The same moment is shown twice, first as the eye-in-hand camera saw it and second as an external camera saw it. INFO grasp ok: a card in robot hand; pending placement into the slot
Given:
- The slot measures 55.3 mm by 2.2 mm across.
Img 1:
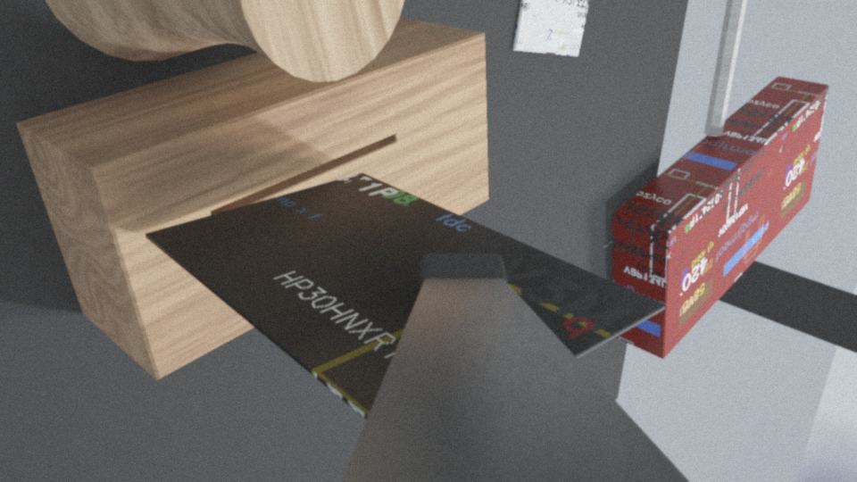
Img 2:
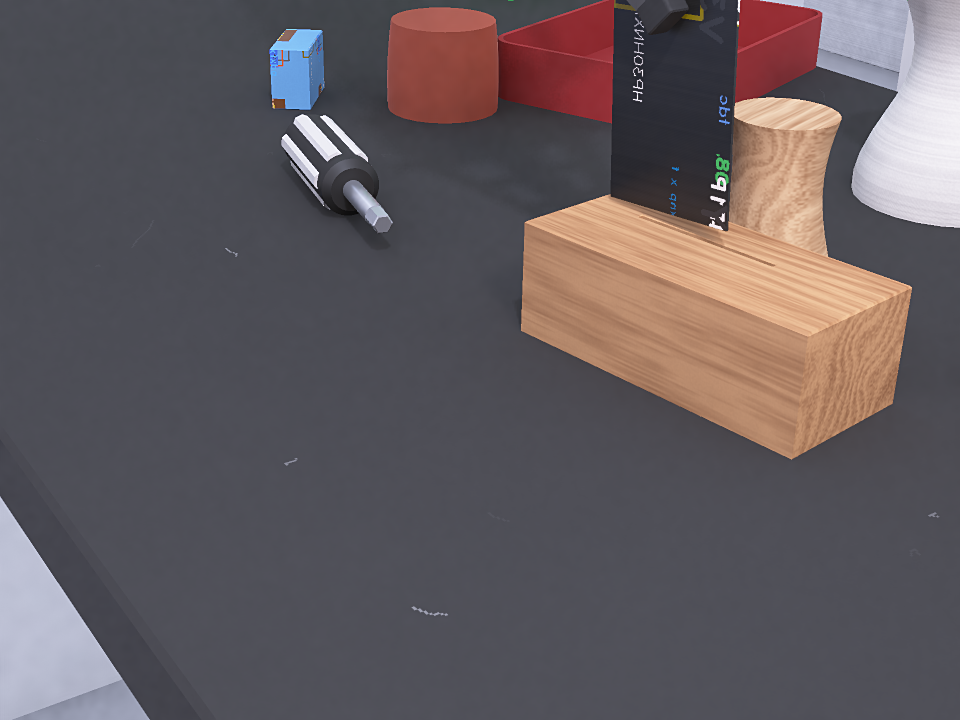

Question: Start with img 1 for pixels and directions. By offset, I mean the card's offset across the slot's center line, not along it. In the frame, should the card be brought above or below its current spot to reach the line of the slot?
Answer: Above
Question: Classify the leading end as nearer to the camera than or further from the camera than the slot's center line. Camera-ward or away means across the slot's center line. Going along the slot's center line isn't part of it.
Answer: nearer
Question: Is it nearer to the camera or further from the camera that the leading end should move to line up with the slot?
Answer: further
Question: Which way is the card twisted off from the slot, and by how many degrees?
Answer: Clockwise, 5°
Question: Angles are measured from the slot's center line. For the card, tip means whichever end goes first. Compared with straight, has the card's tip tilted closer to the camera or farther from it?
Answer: Farther from the camera.
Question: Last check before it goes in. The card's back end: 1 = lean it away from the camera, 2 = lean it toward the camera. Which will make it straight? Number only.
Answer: 1
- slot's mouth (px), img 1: (312, 173)
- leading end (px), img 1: (263, 201)
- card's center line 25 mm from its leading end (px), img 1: (324, 236)
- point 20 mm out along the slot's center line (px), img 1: (366, 196)
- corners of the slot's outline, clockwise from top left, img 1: (211, 211), (395, 134), (396, 142), (213, 220)
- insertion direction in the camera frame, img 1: [-0.71, -0.31, 0.63]
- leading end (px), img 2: (666, 213)
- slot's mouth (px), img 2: (704, 239)
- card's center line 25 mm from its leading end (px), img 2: (669, 138)
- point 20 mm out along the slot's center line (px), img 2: (710, 180)
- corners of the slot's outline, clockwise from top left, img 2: (638, 216), (642, 215), (776, 264), (771, 266)
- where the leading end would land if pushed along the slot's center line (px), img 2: (665, 224)
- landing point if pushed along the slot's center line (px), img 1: (253, 196)
